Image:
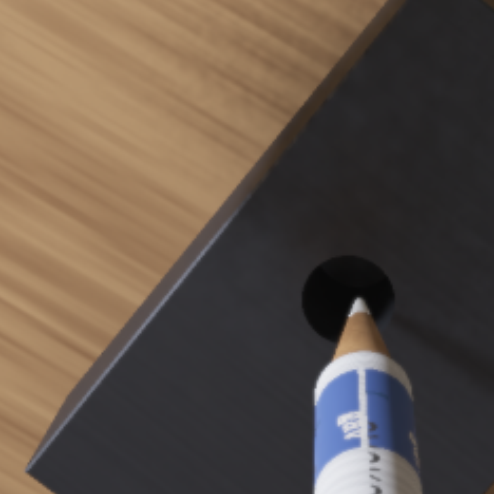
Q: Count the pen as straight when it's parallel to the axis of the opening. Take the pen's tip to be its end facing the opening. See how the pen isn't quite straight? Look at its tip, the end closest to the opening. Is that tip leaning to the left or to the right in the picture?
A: Left
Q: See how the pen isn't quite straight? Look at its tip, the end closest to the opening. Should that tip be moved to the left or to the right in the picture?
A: Right
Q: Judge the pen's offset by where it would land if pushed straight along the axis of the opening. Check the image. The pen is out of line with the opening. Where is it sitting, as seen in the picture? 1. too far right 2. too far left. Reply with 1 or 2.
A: 1
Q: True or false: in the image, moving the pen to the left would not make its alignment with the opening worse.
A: True
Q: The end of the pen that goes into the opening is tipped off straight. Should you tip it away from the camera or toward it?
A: away
